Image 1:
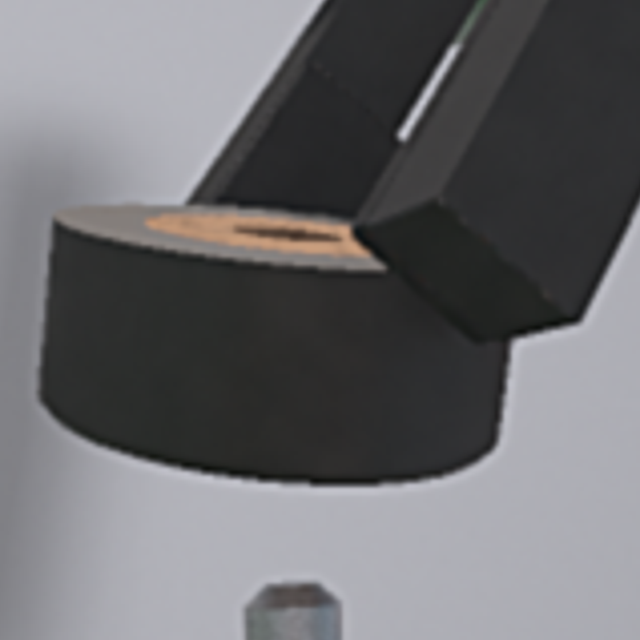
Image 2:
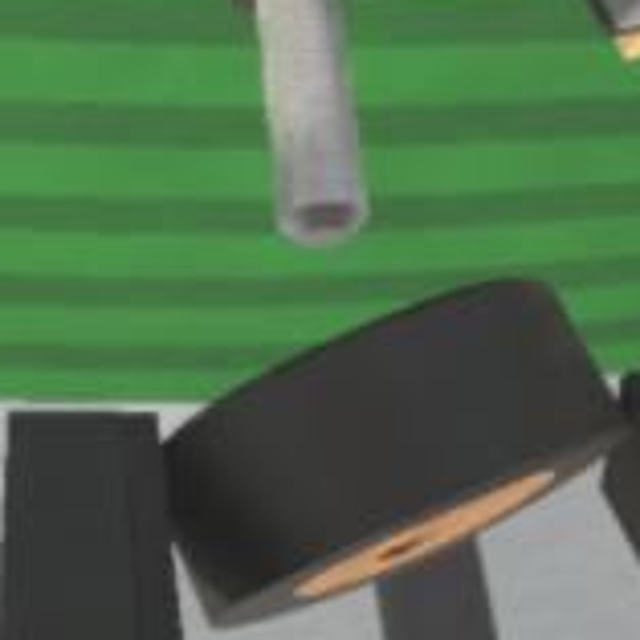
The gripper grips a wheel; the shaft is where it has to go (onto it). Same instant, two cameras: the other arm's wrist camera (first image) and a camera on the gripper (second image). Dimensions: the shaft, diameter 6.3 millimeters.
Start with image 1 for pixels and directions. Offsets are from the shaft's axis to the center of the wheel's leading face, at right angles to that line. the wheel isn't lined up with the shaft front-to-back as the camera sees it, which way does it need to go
back, away from the camera

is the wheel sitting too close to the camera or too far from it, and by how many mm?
too close to the camera, 1.8 mm

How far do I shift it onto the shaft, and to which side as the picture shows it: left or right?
1.2 mm to the right

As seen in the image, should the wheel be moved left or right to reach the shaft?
Right

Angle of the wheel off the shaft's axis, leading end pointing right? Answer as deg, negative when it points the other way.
-9

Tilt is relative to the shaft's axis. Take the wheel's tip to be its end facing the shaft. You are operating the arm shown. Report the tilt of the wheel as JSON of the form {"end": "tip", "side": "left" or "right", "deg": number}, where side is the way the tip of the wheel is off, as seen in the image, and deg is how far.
{"end": "tip", "side": "left", "deg": 9}

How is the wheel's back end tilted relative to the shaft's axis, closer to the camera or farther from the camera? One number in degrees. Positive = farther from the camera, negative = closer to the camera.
-17

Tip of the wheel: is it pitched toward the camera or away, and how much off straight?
Away, 17°
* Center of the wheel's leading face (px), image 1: x=267, y=423
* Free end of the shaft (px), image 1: x=292, y=583
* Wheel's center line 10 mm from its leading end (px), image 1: x=284, y=268
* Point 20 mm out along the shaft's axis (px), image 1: x=279, y=277
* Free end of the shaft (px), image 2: x=324, y=238
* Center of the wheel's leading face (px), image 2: x=350, y=383
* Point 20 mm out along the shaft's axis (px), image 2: x=352, y=511
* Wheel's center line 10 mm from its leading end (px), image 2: x=412, y=509
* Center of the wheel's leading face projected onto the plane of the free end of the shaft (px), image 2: x=335, y=247
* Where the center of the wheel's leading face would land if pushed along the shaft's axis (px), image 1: x=272, y=586

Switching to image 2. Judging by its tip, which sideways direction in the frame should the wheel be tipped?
Right

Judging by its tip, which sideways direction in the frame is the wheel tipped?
Left

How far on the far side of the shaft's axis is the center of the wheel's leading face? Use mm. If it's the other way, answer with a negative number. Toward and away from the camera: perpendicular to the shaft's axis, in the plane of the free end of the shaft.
2.1

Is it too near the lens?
No
